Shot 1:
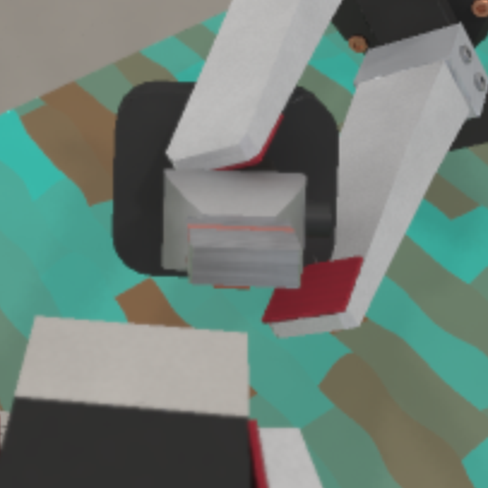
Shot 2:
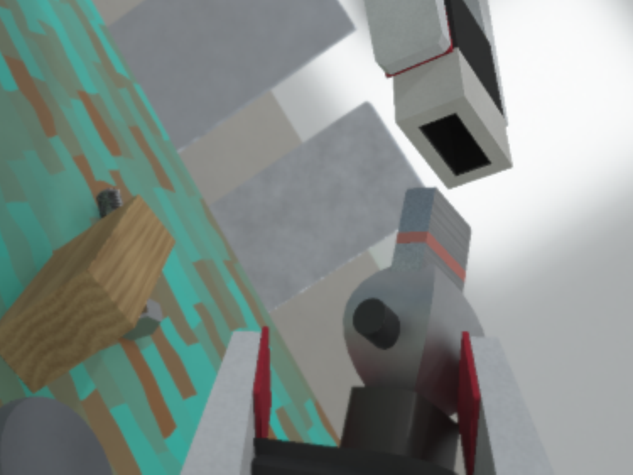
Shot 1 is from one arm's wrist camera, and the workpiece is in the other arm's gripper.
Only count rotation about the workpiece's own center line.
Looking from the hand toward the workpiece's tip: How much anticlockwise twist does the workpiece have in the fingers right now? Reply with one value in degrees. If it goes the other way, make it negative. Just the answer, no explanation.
30.9

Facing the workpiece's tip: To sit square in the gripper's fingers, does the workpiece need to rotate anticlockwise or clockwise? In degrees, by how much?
30.9° anticlockwise

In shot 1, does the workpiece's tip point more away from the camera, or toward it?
toward

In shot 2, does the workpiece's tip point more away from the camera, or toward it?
away
